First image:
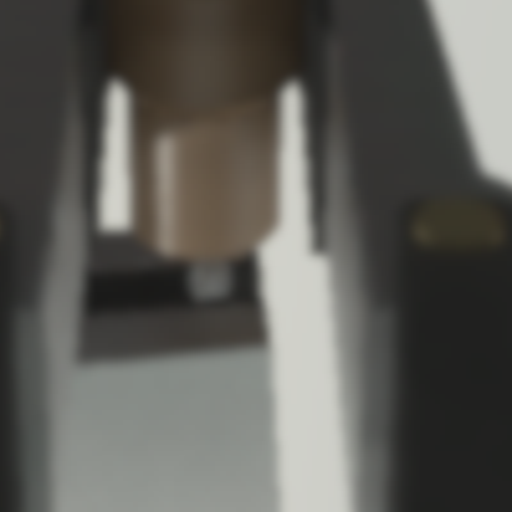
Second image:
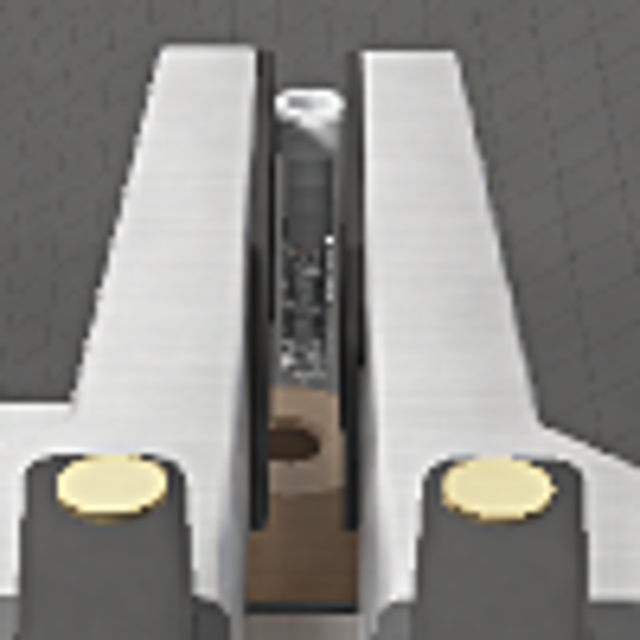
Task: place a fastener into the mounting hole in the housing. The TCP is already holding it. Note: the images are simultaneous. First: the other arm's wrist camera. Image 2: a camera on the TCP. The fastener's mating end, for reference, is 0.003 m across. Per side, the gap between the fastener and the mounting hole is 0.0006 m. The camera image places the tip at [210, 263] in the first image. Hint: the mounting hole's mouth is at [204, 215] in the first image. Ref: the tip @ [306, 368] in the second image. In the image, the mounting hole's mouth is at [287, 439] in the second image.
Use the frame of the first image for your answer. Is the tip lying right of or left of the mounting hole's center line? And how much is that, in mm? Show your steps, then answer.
Tip at [210, 263], mounting hole at [204, 215]
Gap along the axis ≈ 5.0 mm
Pushed straight in, it lands at [210, 208]
Its miss has a component of 5.5 px right
Scale that way ≈ 13.18 px/mm
Offset = 5.5 / 13.18 = 0.4 mm
=> 0.4 mm right

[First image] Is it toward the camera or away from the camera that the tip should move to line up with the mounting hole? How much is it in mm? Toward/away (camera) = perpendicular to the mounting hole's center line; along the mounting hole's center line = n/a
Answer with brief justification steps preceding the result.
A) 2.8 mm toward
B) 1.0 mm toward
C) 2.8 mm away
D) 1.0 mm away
The first image: tip at [210, 263], mounting hole at [204, 215]
The second image: tip at [306, 368], mounting hole at [287, 439]
Let g be the gap along the axis, d the offset away from the first image's camera, and s the offset to the right in the first image
s ≈ 0.4 mm
In the first image it looks 3.6 mm out along the axis: 0.84 g - 0.54 d = 3.6
In the second image it looks 1.0 mm across the axis (right is positive): 1.0 d - 0.05 s = 1.0
Solving: g = 4.9 mm, d = 1.0 mm
=> B
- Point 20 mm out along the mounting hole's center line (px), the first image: [204, 428]
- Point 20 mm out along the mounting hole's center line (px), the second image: [292, 155]
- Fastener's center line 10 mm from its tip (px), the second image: [307, 222]
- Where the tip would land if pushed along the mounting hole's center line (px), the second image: [304, 435]
